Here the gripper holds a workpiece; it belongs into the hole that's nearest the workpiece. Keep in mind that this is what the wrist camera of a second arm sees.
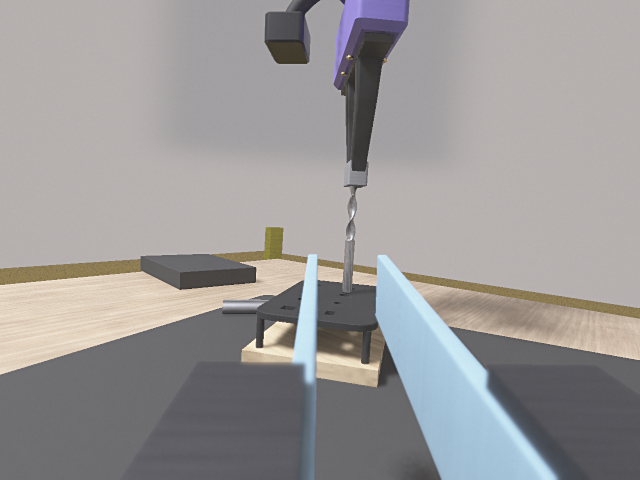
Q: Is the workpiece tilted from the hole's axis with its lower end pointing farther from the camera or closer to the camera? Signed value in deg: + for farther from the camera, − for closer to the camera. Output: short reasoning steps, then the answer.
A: If it were straight, the workpiece would be seen about 78° from end-on
It's seen about 78° from end-on
Its tail end leans 78 - 78 = 0°
Answer: 0

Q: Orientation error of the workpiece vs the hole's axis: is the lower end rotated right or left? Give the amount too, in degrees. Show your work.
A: Lower end at (346, 292)
50 mm back along its center line: (350, 231)
If it were straight, that would be at (350, 231)
The difference has a component of 0.0 px left
At about 1.24 px/mm, that's 0.0 / 1.24 = 0.0 mm
Its tail end leans asin(0.0 / 50) = 0° that way
Answer: 0°
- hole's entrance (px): (344, 295)
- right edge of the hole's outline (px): (349, 295)
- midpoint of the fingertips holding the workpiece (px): (354, 186)
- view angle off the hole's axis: 78°
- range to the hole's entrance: 30.5 cm
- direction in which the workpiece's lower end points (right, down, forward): [-0.06, 1.00, 0.06]
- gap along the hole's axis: 0.2 mm
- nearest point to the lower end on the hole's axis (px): (344, 294)
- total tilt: 0°
